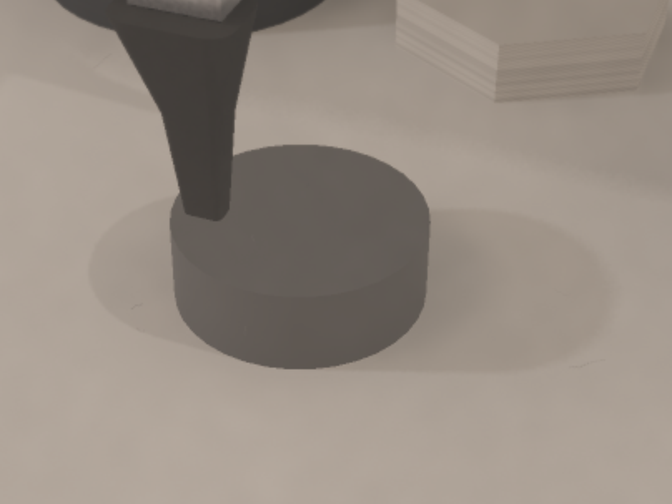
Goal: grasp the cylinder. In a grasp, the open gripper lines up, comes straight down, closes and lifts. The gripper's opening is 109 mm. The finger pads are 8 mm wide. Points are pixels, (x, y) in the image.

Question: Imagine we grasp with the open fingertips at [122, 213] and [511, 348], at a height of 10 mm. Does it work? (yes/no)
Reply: yes
